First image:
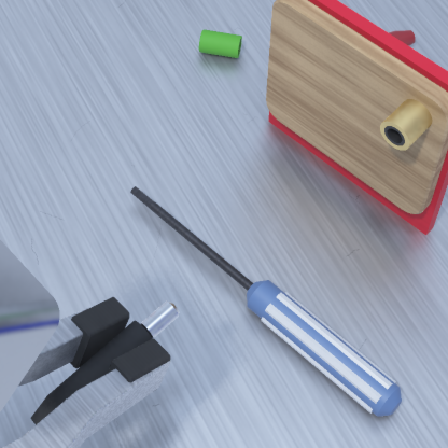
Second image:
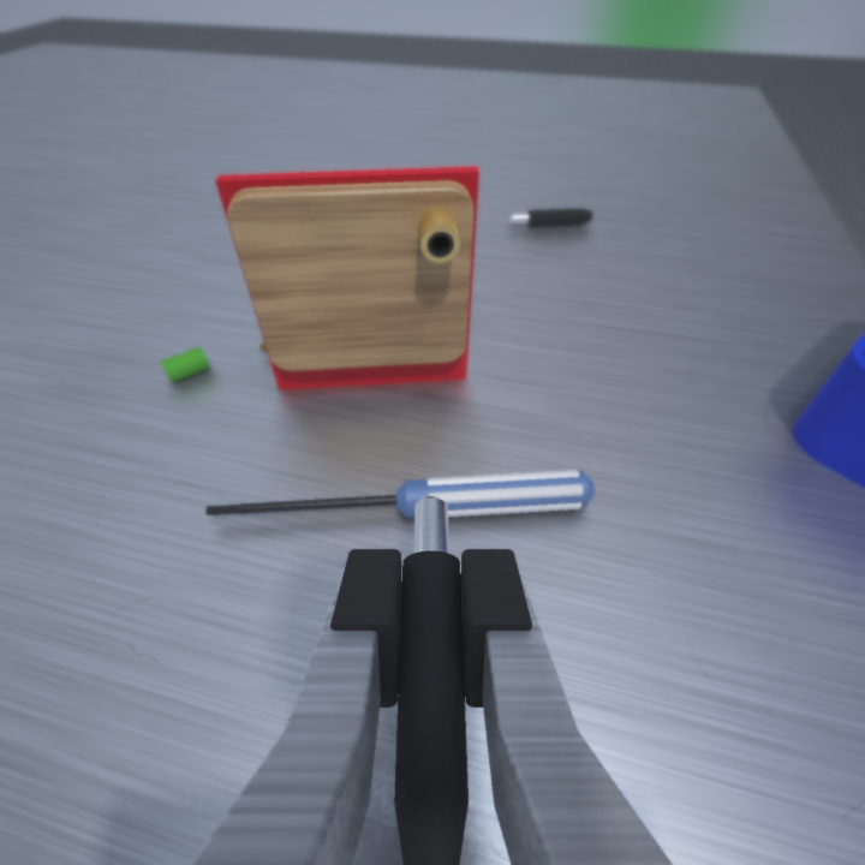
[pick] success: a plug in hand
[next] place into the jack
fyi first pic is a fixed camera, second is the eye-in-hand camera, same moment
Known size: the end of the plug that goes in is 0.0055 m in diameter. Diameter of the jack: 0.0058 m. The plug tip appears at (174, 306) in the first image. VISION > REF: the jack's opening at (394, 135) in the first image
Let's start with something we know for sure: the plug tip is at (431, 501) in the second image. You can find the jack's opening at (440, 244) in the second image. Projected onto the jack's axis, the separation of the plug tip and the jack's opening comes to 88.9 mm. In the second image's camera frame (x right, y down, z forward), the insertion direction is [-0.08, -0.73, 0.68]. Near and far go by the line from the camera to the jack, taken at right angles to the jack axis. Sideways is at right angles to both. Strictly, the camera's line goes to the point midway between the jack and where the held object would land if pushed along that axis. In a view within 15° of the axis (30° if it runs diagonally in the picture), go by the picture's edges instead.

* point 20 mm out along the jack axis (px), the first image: (355, 175)
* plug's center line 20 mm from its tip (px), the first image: (119, 354)
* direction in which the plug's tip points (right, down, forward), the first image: [0.73, -0.59, 0.34]
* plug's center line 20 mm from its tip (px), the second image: (431, 621)
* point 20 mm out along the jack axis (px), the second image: (447, 281)
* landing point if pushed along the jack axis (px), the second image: (406, 247)
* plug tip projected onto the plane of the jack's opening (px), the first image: (369, 119)

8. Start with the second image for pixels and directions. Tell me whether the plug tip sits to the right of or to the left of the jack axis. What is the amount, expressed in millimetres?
9.8 mm left

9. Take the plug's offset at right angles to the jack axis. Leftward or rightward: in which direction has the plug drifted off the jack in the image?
Leftward

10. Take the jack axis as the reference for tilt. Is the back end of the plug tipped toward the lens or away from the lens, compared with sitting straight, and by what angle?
Away from the lens, 4°

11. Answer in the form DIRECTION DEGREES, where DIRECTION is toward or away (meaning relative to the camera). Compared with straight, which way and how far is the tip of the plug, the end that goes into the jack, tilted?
toward 4

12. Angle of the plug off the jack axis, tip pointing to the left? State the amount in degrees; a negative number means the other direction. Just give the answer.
-5

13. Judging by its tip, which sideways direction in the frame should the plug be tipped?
Left
